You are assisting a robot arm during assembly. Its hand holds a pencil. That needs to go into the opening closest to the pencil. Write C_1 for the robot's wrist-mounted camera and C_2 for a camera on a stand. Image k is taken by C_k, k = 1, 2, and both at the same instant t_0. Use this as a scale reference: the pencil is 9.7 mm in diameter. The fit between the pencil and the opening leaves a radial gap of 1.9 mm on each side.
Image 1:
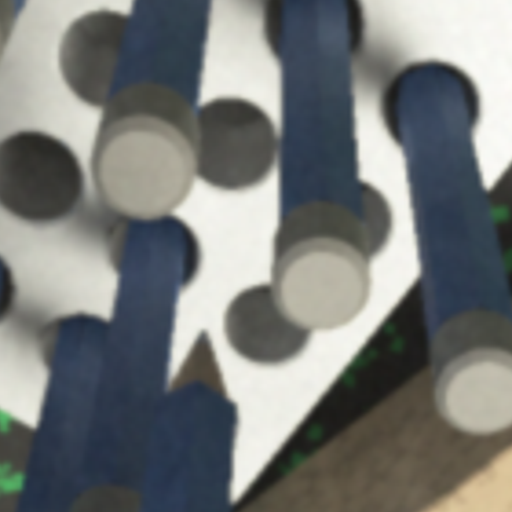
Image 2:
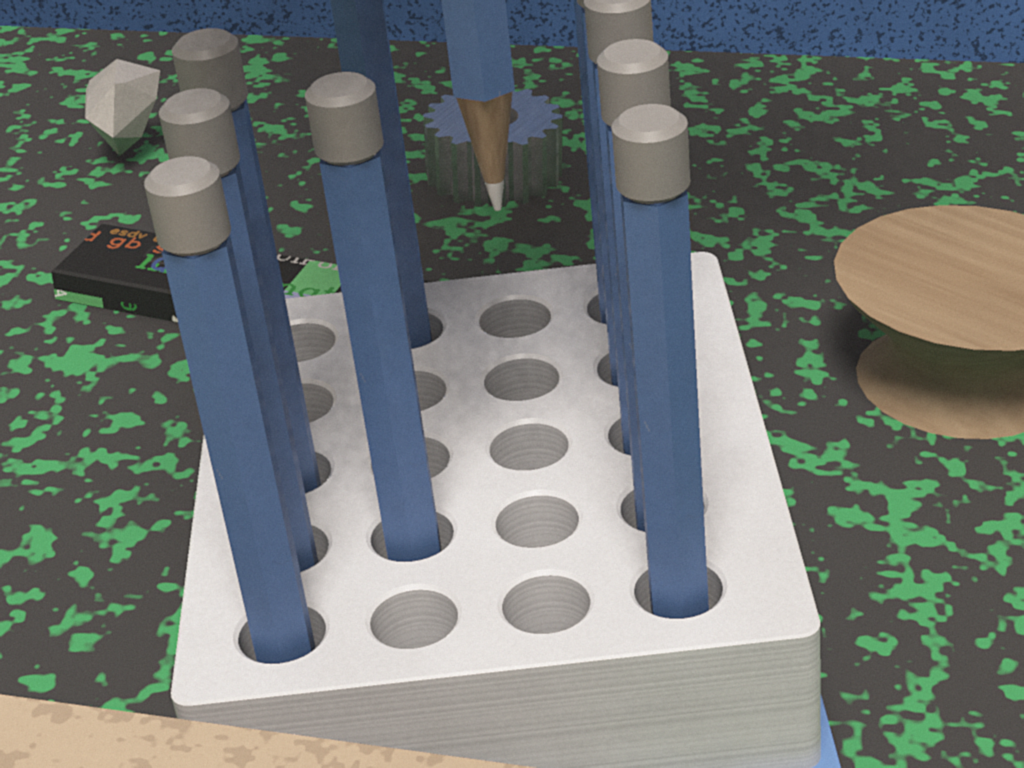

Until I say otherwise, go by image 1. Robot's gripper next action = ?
It's lined up and straight, so guide it straight in.

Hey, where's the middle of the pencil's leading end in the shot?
(204, 332)

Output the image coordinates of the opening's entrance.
(230, 145)

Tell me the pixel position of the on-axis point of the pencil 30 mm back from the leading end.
(190, 476)

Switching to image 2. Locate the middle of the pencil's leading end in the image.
(497, 208)

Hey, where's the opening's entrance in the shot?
(536, 518)

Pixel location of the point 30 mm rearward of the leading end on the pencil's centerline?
(475, 14)

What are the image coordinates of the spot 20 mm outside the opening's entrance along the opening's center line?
(525, 416)

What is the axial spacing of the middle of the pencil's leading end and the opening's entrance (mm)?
56 mm

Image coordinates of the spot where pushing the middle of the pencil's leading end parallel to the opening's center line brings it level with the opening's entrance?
(532, 514)

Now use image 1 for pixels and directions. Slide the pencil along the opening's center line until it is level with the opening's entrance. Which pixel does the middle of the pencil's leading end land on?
(221, 144)
